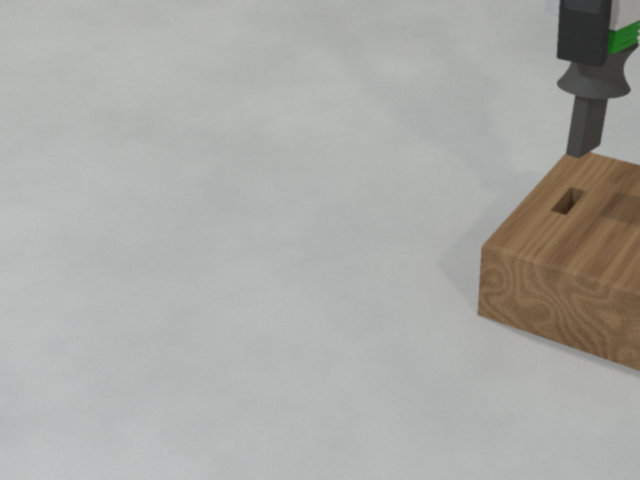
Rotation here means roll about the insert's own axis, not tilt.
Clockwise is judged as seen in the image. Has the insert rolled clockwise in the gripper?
yes
